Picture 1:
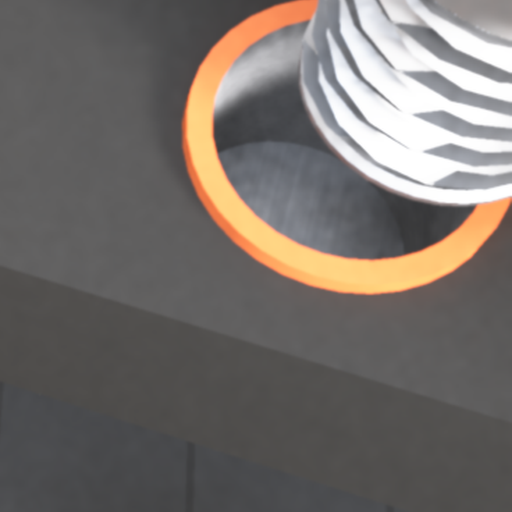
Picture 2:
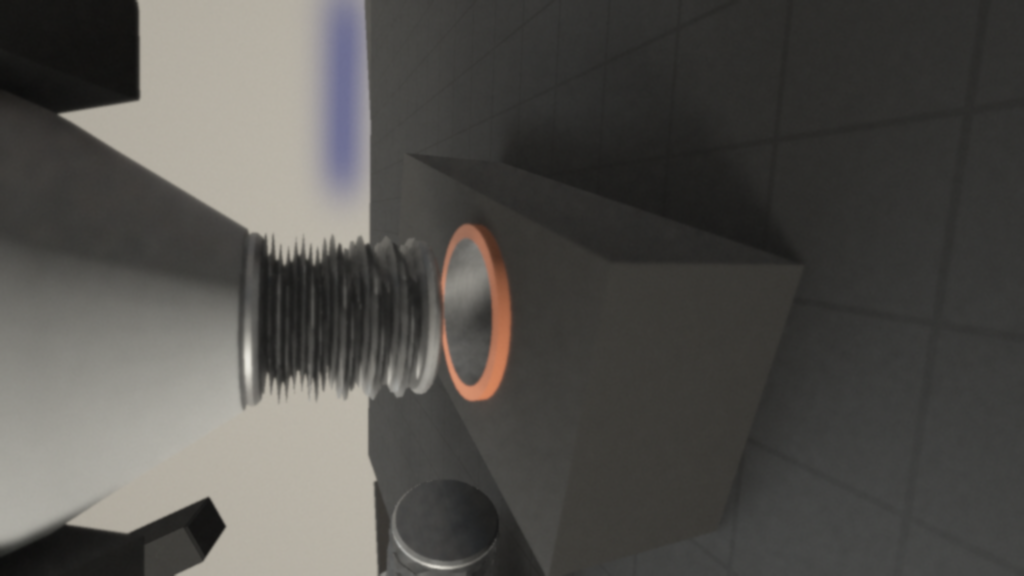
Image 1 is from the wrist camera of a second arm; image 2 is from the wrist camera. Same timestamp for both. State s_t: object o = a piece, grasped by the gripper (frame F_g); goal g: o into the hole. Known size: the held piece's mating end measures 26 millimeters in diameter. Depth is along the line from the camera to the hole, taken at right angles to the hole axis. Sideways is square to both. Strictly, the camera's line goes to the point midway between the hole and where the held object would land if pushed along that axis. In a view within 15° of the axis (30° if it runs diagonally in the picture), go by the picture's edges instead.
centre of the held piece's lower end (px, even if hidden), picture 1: (434,88)
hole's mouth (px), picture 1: (350,134)
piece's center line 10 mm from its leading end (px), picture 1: (472,27)
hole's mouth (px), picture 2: (464,311)
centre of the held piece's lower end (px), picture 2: (423,316)
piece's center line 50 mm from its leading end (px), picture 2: (29,321)
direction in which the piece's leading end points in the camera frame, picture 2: [0.91, 0.01, 0.41]
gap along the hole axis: 8.9 mm
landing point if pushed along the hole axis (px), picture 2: (474,314)
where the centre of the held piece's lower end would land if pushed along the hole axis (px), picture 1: (402,135)
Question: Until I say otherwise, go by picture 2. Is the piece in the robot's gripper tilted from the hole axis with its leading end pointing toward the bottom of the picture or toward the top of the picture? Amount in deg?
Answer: down, 1.3 deg
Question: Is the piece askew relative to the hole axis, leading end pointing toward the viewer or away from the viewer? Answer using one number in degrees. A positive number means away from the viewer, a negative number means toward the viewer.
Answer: -0.2
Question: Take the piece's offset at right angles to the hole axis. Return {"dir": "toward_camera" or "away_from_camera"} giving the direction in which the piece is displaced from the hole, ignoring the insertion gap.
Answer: {"dir": "toward_camera"}
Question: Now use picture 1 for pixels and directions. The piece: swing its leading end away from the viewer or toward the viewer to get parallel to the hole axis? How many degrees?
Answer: away, 0.9 deg
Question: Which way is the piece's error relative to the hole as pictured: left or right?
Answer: Right
